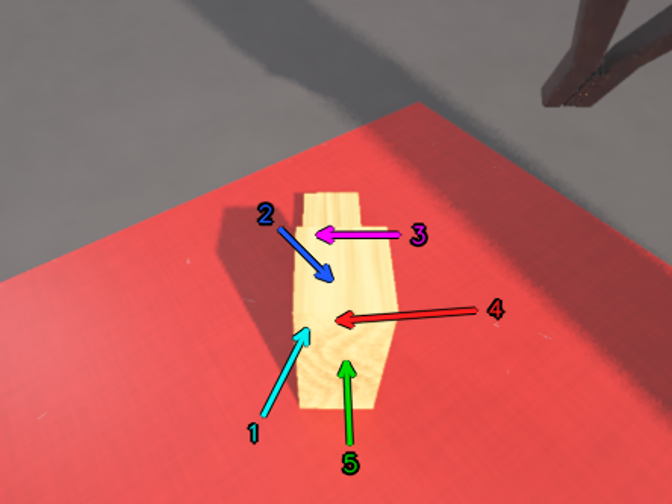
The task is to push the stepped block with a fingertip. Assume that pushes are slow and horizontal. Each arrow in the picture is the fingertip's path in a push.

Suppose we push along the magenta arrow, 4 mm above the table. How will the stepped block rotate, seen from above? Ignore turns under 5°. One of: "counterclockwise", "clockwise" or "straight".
counterclockwise

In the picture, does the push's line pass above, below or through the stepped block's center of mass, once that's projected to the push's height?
Above it

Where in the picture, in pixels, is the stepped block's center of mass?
[336, 304]

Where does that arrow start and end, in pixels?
From [397, 234] to [319, 234]
